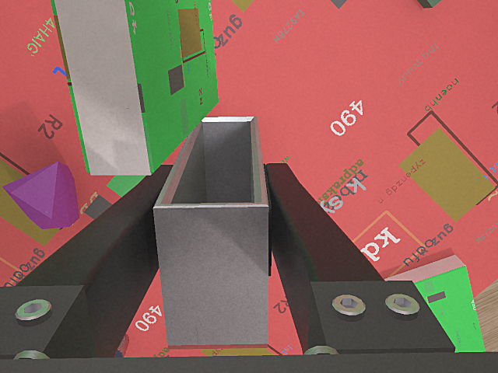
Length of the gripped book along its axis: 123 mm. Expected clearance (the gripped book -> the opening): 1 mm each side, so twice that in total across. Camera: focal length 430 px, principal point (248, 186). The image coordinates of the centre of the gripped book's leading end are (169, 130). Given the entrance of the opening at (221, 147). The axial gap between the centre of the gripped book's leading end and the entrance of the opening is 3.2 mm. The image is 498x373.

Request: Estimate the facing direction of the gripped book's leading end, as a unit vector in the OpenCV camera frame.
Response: [0.05, 0.92, 0.39]
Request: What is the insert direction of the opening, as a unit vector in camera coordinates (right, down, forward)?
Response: [0.01, 0.93, 0.37]
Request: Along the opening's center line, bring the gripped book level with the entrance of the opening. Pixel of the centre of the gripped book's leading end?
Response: (170, 139)
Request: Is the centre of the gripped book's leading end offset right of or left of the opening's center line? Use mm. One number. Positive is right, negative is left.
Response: -17
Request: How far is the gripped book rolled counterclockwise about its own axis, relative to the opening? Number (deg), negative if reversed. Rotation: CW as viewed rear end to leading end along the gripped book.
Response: -8
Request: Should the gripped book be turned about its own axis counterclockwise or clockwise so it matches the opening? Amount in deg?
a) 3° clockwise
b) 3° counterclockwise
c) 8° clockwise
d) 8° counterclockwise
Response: d
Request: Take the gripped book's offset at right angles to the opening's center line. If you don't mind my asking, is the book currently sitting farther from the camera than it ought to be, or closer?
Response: farther
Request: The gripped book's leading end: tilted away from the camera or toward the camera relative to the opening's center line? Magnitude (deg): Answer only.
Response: Away, 1°
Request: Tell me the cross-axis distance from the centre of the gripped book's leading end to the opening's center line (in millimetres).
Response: 22 mm
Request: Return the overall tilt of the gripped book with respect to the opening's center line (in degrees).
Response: 2°
